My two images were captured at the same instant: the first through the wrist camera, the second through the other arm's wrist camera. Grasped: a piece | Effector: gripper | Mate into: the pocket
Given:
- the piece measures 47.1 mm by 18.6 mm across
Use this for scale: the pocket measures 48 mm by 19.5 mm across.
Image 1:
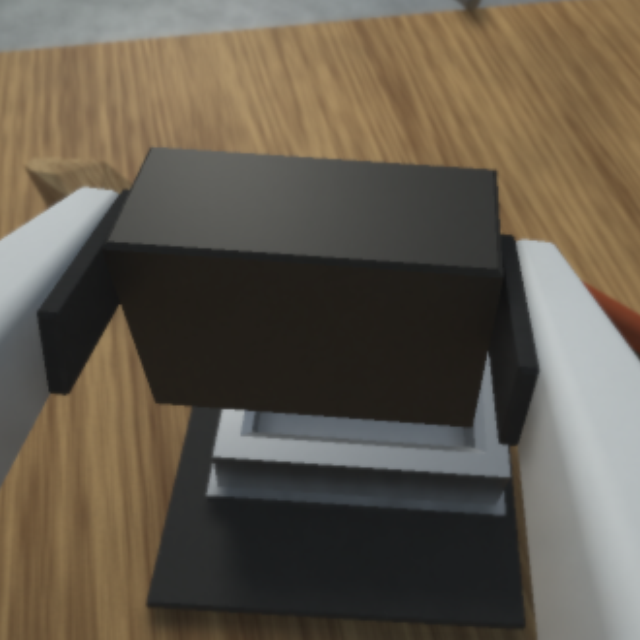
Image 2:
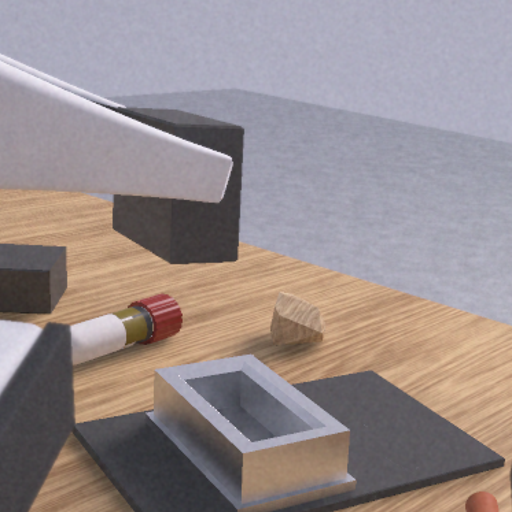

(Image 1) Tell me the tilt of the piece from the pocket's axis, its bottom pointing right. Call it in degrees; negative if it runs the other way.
4

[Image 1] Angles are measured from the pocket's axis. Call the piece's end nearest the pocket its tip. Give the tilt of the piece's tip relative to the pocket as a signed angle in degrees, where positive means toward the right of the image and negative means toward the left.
+4°
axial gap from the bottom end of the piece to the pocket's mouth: 45.9 mm

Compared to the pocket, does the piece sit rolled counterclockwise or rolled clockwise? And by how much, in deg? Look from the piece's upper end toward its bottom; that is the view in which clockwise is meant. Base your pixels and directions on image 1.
clockwise, 2°

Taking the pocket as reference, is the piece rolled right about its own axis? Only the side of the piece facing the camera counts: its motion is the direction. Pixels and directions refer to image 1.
no

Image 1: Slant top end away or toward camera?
toward
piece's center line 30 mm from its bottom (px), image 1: (313, 233)
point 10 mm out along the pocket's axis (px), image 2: (248, 367)
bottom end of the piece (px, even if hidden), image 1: (321, 363)
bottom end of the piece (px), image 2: (171, 245)

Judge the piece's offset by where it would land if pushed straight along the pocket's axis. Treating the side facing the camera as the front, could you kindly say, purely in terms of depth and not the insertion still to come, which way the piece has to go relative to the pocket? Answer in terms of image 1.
Toward the back

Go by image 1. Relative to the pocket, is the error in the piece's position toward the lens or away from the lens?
Toward the lens
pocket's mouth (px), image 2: (247, 398)
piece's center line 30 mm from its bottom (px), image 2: (175, 136)
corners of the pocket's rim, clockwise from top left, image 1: (265, 346), (472, 362), (476, 443), (251, 427)
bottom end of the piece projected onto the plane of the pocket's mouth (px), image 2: (169, 397)
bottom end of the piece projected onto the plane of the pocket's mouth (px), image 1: (314, 481)
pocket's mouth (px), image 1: (367, 393)
